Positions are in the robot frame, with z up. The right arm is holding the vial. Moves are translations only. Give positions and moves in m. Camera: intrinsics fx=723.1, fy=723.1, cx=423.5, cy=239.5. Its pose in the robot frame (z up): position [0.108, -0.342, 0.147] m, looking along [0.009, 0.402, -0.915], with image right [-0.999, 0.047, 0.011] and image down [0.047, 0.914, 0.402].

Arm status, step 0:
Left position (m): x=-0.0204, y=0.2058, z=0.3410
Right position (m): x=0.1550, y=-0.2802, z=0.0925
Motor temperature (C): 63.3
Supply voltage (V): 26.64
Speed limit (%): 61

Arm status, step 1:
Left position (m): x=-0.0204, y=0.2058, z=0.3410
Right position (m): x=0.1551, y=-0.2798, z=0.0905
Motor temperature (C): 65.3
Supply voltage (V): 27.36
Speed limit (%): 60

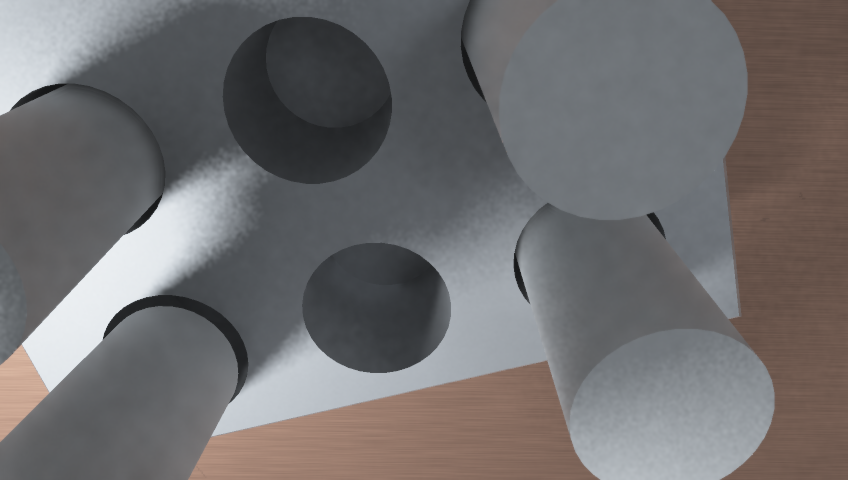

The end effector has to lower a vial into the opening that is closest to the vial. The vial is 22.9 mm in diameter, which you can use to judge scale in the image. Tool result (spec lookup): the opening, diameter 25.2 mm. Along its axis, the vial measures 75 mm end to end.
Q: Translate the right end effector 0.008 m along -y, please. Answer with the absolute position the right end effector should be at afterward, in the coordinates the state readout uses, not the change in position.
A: x=0.1551, y=-0.2878, z=0.0905
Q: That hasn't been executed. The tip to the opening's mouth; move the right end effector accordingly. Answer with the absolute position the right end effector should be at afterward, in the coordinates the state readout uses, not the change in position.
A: x=0.1551, y=-0.2802, z=0.0893
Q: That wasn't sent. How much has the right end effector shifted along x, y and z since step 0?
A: x=0.0001, y=0.0004, z=-0.0020
